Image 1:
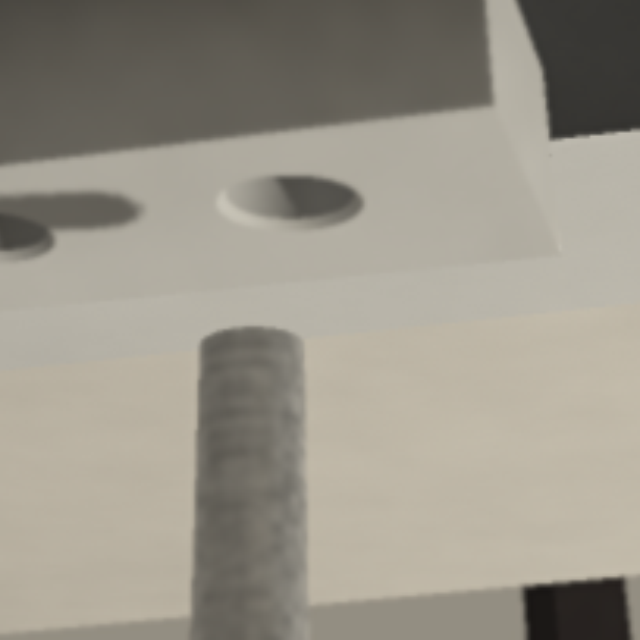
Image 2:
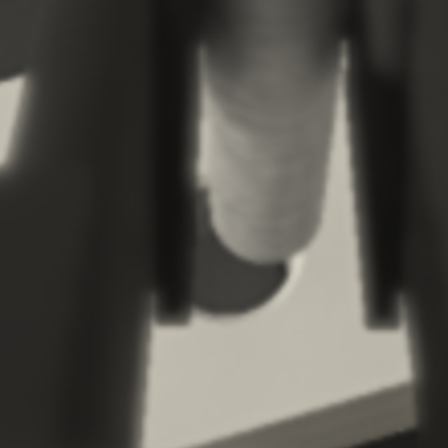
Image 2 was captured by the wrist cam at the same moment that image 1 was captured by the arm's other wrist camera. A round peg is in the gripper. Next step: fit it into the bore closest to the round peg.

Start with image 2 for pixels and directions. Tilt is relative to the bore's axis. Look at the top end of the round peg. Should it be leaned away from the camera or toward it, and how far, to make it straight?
Away from the camera, 3 degrees
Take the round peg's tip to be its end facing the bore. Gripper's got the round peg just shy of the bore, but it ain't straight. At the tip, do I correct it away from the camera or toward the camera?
Toward
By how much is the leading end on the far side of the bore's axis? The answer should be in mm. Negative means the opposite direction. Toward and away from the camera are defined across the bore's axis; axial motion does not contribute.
-0.7
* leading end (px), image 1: (252, 346)
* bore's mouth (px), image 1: (290, 204)
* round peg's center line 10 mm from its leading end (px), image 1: (251, 476)
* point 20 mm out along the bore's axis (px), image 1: (288, 447)
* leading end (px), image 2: (266, 207)
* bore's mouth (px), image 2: (226, 245)
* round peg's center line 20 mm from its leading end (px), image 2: (269, 128)
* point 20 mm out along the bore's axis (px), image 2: (228, 163)
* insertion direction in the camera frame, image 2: [0.02, 0.50, 0.86]
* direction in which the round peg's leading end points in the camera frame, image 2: [0.03, 0.46, 0.89]
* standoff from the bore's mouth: 12.4 mm
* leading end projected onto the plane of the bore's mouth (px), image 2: (263, 256)
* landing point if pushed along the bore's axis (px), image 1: (255, 200)
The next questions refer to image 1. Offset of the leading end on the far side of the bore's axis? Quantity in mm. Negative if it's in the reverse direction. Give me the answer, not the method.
-0.9
